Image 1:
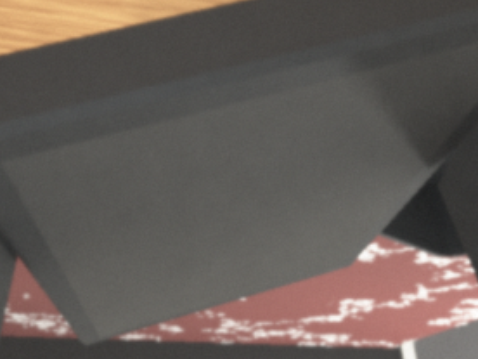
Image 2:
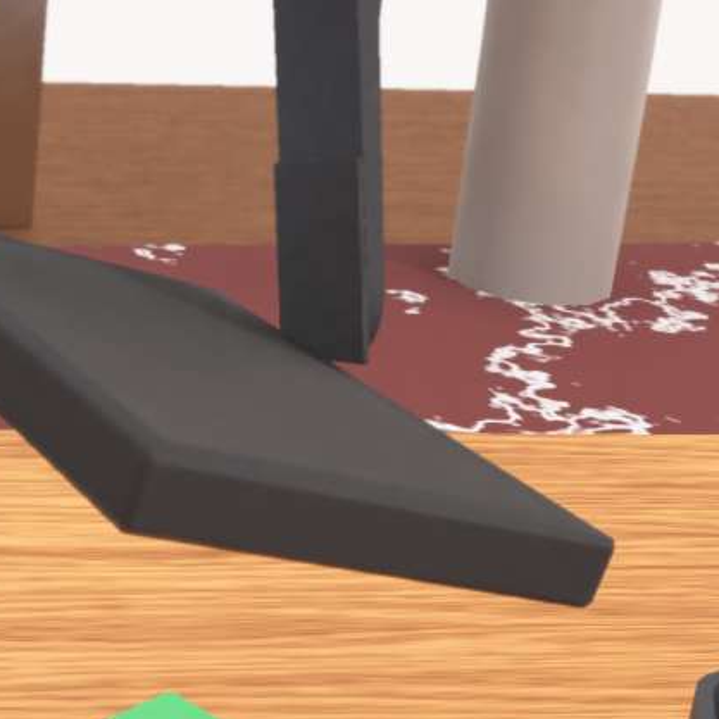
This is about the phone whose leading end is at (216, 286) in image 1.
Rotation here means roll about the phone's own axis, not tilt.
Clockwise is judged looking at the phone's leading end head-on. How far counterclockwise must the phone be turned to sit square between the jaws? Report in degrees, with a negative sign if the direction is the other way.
16.2

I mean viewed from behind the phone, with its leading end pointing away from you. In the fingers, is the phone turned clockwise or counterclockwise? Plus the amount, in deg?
counterclockwise, 16.2 degrees

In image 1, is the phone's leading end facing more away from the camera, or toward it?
away
